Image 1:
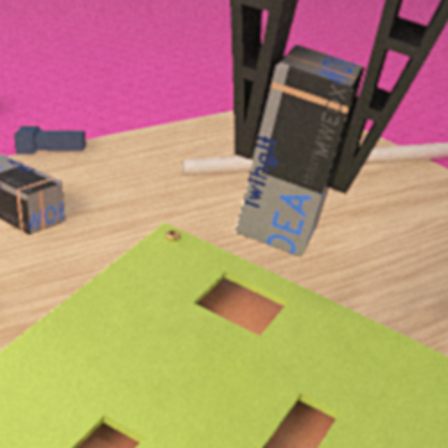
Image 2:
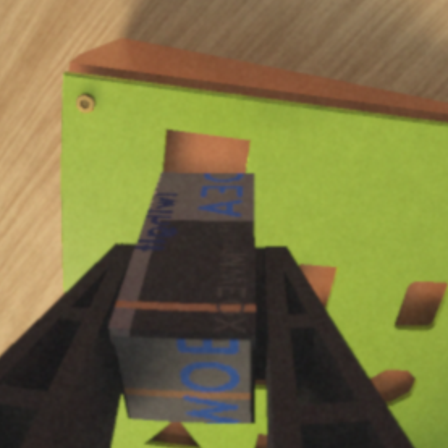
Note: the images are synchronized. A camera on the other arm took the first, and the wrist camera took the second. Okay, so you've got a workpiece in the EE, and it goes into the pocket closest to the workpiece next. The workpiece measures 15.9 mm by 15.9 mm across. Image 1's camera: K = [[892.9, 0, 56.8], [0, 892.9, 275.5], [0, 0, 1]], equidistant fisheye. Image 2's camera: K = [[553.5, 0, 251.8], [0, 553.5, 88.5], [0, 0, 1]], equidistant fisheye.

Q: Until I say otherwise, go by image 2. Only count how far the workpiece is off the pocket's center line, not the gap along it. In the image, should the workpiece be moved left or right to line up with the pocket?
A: Left

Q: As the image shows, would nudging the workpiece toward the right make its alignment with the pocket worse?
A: Yes

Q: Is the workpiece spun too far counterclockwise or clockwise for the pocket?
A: Counterclockwise

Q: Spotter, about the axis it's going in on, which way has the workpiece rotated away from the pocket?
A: Counterclockwise

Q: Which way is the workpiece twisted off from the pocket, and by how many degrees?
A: Counterclockwise, 8.1°

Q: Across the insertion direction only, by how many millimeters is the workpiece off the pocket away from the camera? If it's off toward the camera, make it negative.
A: -2.6 mm

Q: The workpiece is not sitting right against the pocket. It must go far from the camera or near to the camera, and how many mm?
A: Far from the camera, by 2.6 mm.

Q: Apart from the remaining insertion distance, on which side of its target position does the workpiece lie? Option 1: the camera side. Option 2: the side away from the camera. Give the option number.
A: 1
